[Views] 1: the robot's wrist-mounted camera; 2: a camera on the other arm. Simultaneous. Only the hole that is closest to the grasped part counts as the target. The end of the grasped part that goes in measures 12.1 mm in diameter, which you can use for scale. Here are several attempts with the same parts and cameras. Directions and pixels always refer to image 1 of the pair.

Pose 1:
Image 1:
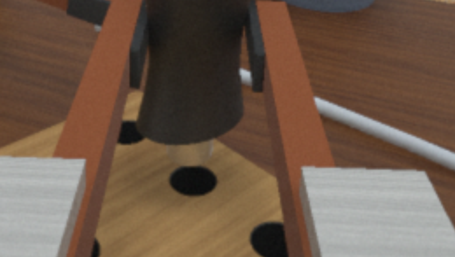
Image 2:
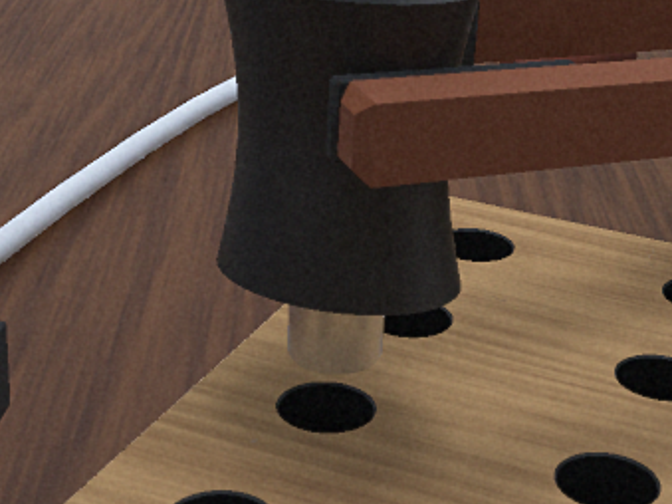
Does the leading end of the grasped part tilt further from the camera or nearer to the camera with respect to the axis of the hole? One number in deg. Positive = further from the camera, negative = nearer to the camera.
-0.3
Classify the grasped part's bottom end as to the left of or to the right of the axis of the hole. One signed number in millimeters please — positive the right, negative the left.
-1.5
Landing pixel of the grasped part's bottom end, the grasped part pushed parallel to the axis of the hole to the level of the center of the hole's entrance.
[187, 180]

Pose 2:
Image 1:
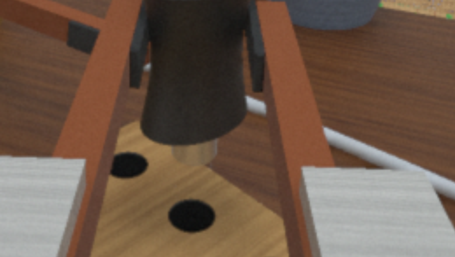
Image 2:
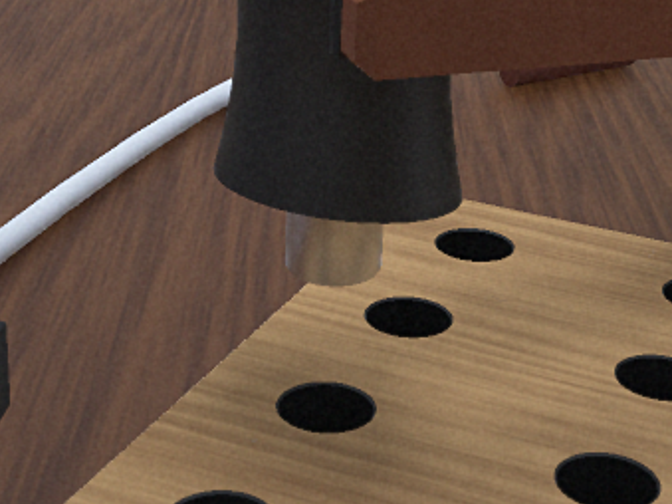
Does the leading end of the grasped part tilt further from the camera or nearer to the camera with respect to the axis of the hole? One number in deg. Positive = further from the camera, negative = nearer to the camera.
0.0
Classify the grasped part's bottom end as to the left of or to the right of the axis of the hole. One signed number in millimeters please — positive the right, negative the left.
0.0
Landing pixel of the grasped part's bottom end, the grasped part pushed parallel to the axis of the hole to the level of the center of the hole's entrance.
[191, 215]
